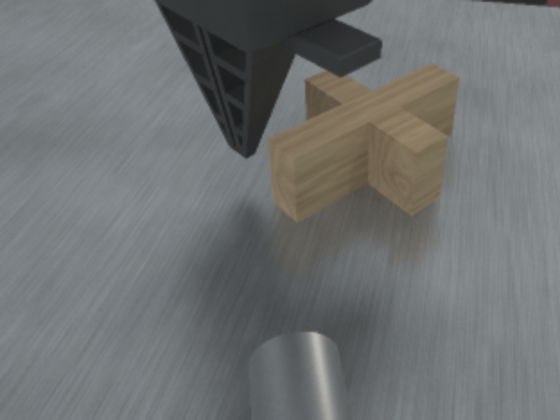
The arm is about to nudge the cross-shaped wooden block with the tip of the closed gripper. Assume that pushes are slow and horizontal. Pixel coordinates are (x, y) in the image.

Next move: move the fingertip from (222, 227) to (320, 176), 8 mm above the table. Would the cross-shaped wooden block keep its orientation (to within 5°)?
Yes.
